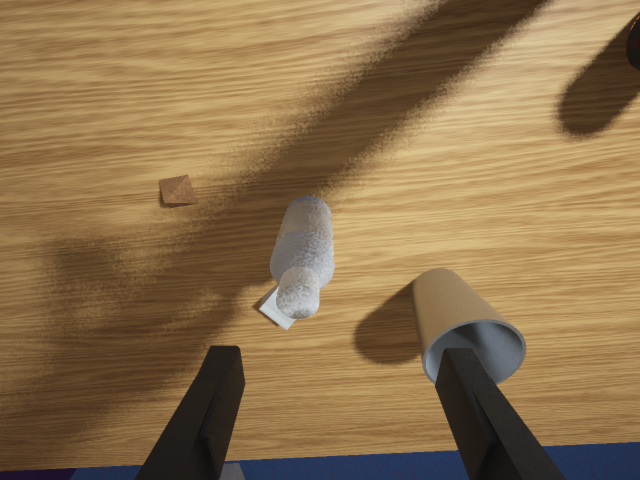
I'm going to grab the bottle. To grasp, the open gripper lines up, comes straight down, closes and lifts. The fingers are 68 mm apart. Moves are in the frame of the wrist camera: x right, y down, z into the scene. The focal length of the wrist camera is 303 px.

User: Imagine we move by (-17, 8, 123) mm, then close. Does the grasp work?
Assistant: No

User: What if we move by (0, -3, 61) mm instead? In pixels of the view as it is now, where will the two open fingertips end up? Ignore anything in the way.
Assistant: (271, 314) and (395, 315)

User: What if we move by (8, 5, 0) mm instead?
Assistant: (265, 378) and (461, 381)

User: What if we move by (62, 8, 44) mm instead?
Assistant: (391, 344) and (530, 346)

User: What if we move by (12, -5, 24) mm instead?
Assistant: (286, 329) and (445, 331)
